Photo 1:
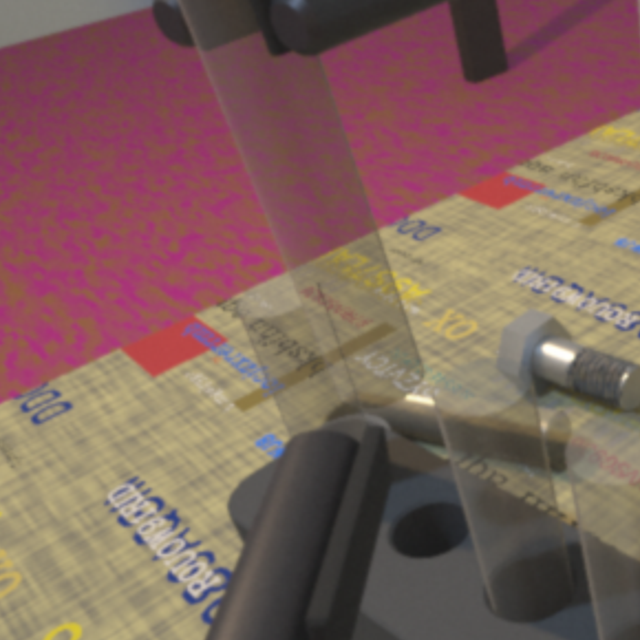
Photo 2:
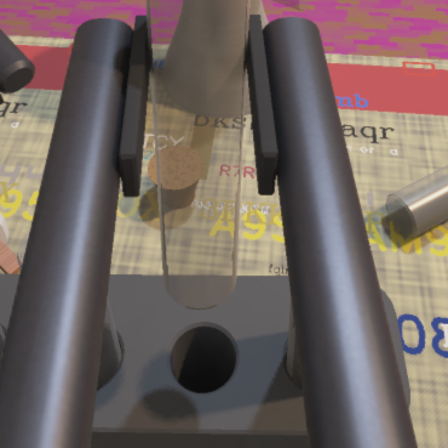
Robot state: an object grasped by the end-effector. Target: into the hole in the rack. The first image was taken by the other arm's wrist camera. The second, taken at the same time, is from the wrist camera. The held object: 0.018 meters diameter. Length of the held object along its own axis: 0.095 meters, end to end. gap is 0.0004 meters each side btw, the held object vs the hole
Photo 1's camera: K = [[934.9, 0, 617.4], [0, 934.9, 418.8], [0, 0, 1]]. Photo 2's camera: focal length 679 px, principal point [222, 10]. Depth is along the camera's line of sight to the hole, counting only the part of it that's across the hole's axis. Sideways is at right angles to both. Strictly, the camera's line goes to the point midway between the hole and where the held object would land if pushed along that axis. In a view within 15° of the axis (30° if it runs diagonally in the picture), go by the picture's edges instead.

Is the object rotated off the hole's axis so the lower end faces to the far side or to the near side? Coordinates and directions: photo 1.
near side
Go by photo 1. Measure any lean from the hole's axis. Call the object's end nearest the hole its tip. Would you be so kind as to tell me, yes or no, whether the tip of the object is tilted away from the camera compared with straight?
No
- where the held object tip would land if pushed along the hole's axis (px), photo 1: [428, 525]
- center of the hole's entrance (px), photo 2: [203, 357]
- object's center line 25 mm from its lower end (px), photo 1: [343, 278]
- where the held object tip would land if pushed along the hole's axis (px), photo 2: [206, 357]
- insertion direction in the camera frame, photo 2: [0.03, 0.79, 0.61]
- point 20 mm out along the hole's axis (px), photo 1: [409, 460]
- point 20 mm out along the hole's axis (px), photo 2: [199, 320]
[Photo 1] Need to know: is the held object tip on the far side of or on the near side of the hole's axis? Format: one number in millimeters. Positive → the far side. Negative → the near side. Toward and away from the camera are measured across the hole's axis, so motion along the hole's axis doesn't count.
0.8
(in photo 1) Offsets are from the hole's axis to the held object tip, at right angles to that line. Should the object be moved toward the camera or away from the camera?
toward the camera
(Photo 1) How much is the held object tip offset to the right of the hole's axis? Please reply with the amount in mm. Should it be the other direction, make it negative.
-0.5
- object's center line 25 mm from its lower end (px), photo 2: [199, 213]
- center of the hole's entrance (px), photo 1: [431, 526]
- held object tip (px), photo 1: [383, 385]
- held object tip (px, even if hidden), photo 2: [199, 277]
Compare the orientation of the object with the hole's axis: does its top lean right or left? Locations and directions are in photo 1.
left
